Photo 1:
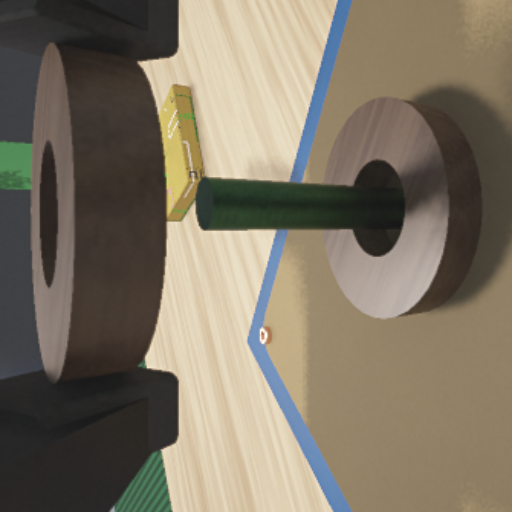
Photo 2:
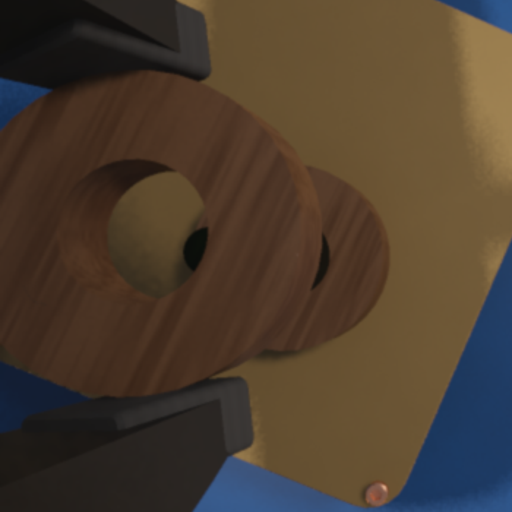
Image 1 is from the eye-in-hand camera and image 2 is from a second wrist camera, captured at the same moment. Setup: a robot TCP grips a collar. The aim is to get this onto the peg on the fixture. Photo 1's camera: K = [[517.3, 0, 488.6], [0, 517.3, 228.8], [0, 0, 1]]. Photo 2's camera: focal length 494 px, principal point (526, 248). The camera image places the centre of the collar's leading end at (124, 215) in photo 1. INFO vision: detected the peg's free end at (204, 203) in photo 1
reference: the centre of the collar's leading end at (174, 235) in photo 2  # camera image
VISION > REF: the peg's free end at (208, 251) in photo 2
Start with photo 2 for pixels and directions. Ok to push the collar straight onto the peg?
Yes. It's lined up and straight, so guide it straight on.
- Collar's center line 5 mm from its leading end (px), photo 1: (80, 214)
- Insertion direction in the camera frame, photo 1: [0.70, -0.01, 0.72]
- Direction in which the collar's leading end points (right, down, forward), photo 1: [0.70, -0.01, 0.72]
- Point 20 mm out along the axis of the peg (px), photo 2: (119, 245)
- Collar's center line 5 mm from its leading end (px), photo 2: (151, 233)
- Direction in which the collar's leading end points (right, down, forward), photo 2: [-0.05, 0.04, 1.00]
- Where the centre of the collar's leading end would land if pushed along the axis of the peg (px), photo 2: (213, 239)
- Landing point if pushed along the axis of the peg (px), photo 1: (201, 215)
